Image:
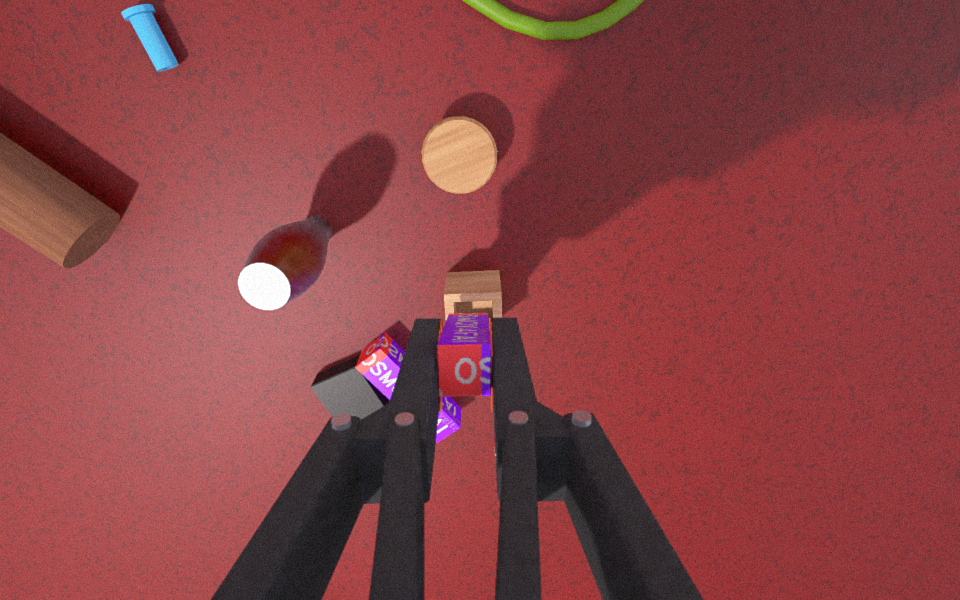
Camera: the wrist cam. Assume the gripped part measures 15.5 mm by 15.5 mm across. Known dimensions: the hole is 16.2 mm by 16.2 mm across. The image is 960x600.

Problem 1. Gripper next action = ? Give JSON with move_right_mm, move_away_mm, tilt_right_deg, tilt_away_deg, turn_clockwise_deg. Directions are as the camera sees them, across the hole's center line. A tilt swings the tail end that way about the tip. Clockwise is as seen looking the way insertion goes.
{"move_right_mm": 2.0, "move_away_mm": -0.8, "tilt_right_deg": 1, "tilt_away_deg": 17, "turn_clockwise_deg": -2}

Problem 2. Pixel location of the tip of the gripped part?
(468, 332)

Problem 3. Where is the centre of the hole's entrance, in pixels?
(473, 318)

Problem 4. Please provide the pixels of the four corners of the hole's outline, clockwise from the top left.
(453, 302), (492, 300), (493, 335), (455, 336)

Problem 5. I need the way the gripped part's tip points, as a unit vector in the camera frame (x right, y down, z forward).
[0.00, -0.14, 0.99]

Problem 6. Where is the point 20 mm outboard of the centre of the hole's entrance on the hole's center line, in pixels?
(473, 342)

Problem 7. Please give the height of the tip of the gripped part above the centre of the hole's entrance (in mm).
10 mm

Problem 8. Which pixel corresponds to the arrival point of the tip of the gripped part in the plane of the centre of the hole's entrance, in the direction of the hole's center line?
(469, 320)
